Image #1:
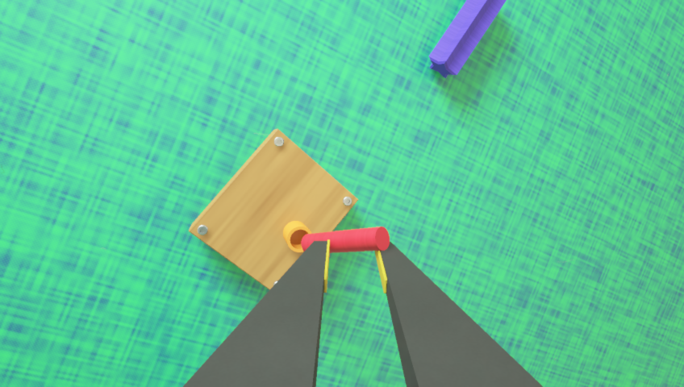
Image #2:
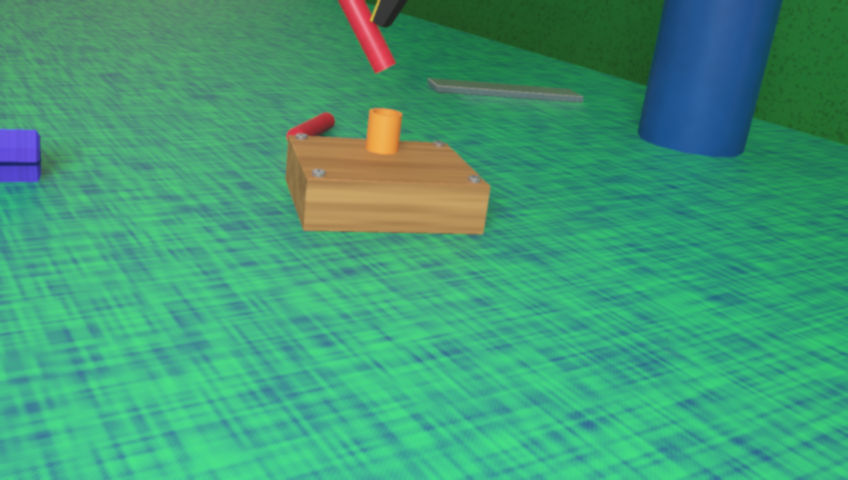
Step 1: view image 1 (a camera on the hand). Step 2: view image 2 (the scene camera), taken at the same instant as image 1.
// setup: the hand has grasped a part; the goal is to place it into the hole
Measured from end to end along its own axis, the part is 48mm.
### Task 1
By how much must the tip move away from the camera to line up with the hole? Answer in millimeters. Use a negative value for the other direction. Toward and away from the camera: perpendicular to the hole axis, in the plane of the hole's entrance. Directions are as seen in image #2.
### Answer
1.1
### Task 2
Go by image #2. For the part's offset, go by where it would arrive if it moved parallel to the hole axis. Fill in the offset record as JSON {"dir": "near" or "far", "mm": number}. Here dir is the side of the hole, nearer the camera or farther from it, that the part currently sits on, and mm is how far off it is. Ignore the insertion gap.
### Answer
{"dir": "near", "mm": 1.1}
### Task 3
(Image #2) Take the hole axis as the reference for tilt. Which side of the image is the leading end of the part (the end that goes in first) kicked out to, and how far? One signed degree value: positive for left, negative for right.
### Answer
-33°
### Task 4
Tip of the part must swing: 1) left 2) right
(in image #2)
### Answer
1
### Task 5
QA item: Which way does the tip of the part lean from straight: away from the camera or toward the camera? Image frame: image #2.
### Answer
The tip leans 9° toward the camera.
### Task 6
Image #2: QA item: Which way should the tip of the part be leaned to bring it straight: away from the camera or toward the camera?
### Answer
The tip should be leaned 9° away from the camera.
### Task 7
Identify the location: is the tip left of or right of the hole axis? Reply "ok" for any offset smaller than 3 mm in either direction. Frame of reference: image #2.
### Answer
ok
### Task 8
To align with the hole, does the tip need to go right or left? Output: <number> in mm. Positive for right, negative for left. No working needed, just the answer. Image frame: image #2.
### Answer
2.2
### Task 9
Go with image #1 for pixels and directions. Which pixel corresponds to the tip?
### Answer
[308, 243]
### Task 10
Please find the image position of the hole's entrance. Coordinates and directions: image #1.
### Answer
[300, 239]
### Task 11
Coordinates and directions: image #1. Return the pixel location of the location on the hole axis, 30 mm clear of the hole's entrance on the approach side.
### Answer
[310, 253]
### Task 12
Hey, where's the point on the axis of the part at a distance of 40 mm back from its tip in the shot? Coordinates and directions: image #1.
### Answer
[368, 239]
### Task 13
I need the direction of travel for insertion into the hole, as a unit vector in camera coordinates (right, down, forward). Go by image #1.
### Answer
[-0.28, -0.10, 0.95]
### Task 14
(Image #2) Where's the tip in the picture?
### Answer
[385, 68]
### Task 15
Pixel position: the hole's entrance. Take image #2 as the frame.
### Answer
[385, 112]
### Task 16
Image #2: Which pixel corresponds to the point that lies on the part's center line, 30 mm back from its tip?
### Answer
[353, 5]
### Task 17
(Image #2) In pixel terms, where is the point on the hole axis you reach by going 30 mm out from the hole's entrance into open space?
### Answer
[392, 45]
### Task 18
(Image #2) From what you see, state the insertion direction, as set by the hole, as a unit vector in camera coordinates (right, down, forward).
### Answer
[-0.12, 0.93, 0.35]
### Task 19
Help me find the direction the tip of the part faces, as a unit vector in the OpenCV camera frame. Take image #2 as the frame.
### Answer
[0.45, 0.87, 0.21]
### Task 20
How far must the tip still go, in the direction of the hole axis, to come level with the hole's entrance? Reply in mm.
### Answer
19.9 mm
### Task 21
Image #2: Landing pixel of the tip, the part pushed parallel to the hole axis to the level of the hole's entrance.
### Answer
[381, 112]
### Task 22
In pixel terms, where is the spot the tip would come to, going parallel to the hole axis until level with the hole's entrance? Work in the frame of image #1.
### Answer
[302, 235]
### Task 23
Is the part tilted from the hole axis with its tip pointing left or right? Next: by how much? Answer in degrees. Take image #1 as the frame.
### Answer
left, 32°
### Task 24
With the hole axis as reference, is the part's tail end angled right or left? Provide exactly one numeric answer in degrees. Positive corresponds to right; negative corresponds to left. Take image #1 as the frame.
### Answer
32
